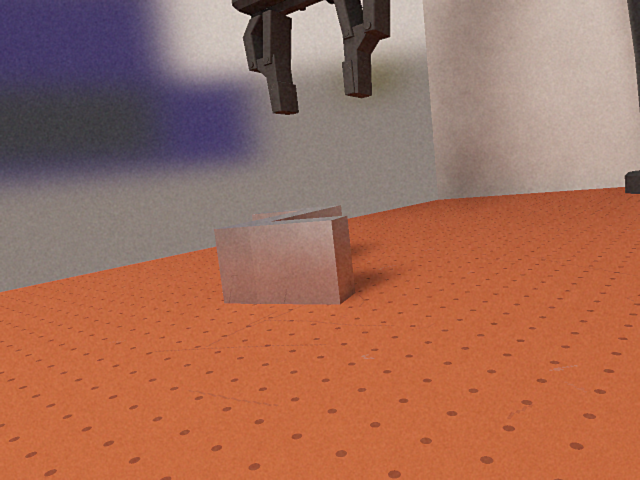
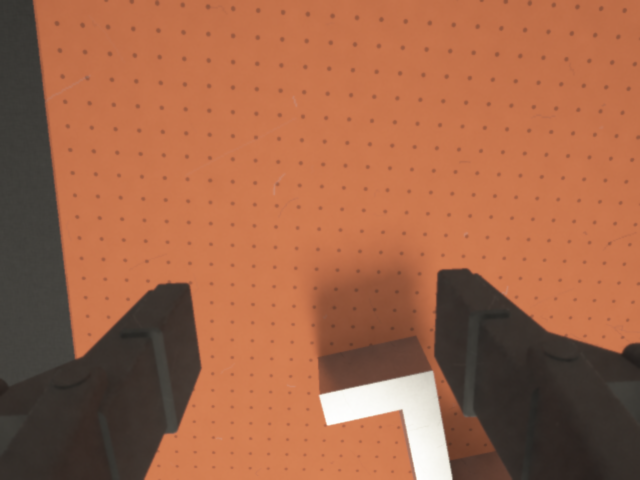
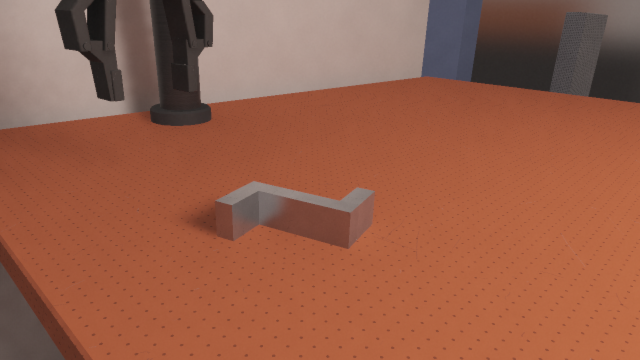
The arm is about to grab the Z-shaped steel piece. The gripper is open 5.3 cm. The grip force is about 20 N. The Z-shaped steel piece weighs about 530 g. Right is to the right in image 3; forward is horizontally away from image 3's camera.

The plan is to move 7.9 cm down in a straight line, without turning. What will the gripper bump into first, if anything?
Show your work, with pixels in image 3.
Path of the gripper's tip: (150, 94) to (160, 191)
Height above the table: 9.6 cm to 1.7 cm
Nothing is in the way.
Answer: Nothing
